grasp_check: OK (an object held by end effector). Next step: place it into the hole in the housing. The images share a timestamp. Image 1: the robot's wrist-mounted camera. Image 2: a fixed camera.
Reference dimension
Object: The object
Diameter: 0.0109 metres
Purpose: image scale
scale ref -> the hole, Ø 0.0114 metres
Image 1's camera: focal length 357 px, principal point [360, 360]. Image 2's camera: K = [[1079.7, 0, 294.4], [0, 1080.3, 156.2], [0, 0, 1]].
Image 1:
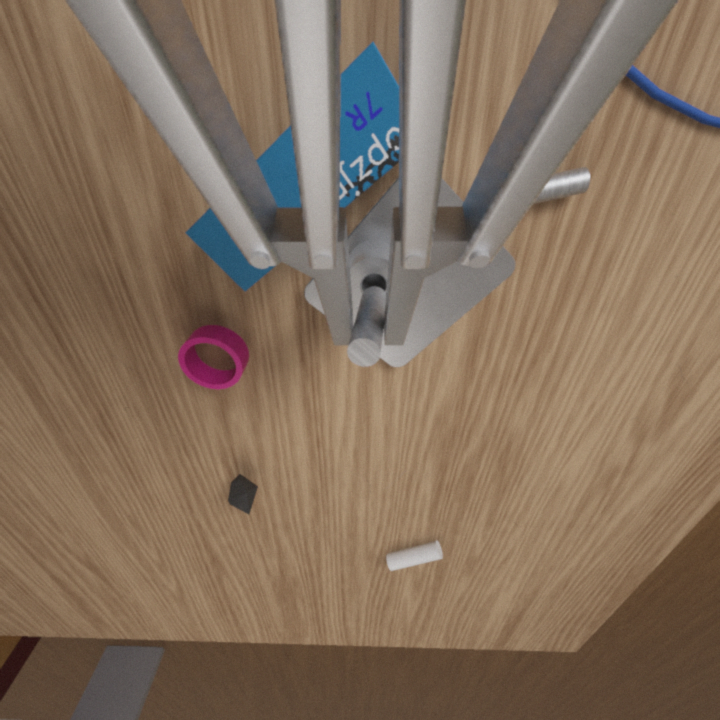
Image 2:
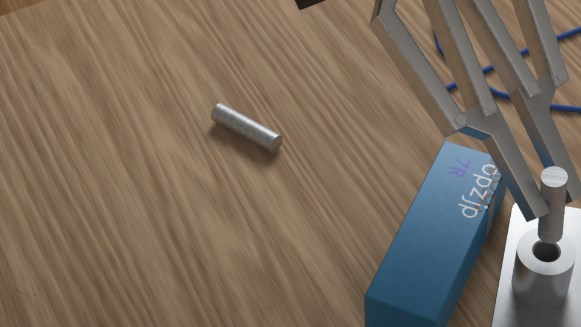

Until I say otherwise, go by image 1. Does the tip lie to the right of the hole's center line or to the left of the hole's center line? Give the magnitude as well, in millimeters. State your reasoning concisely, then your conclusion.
Tip at [374, 298], hole at [374, 286]
Gap along the axis ≈ 13.3 mm
Pushed straight in, it lands at [374, 286]
Its miss has a component of 0.1 px to the left
Scale that way ≈ 2.21 px/mm
Offset = 0.1 / 2.21 = 0.0 mm
Answer: 0.0 mm

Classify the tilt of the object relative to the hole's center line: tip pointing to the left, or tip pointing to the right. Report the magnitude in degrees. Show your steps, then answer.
Tip at [374, 298]
30 mm back along its center line: [367, 334]
If it were straight, that would be at [375, 334]
The difference has a component of 8.0 px to the left
At about 2.84 px/mm, that's 8.0 / 2.84 = 2.8 mm
Its back end leans asin(2.8 / 30) = 5° that way, so its tip points to the right
Answer: Right, 5 degrees
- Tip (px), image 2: [550, 233]
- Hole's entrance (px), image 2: [546, 250]
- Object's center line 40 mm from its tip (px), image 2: [554, 179]
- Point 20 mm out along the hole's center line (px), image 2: [551, 224]
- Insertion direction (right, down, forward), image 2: [0.06, 0.65, 0.75]
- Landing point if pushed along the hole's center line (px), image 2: [546, 250]
